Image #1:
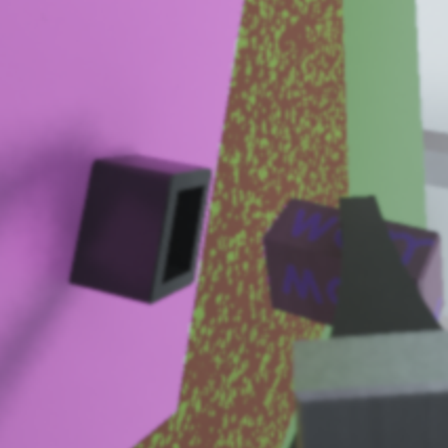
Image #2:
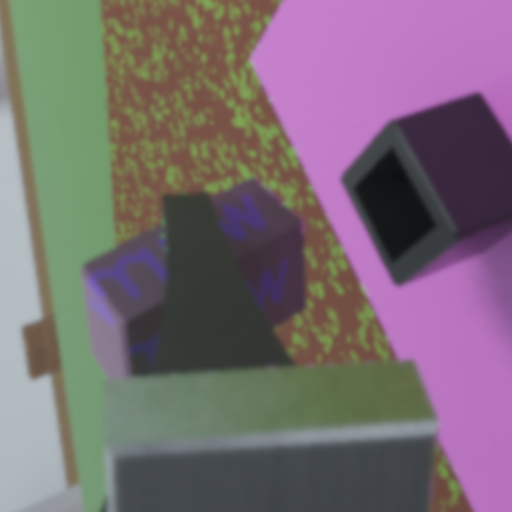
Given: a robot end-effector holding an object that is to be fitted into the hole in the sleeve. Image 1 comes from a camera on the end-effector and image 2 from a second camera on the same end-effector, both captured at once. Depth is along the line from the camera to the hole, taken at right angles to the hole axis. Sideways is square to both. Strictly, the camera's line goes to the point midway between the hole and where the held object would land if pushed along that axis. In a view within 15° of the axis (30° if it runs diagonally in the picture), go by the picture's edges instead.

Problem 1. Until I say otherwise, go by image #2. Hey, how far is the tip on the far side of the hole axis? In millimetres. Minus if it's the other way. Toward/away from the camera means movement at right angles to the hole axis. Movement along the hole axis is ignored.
0.3

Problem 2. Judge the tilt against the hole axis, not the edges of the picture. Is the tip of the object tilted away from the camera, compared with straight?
Yes

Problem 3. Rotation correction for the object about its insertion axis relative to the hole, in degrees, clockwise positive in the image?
+32

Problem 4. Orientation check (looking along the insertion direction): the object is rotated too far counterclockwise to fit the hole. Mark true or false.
True

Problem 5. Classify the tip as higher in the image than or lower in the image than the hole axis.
higher

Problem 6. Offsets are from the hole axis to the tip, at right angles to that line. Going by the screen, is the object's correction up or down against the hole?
The correction is down on the screen.
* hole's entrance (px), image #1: [184, 232]
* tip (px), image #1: [279, 250]
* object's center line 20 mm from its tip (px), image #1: [378, 277]
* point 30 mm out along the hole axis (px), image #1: [329, 264]
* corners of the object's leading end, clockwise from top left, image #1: [288, 200], [295, 263], [270, 302], [261, 237]
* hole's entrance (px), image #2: [392, 205]
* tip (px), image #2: [281, 239]
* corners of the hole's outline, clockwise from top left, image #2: [392, 145], [437, 226], [392, 264], [352, 188]
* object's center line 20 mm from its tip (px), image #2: [169, 303]
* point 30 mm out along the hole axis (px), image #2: [223, 268]
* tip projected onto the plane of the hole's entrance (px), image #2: [388, 200]
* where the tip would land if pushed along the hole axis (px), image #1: [186, 230]
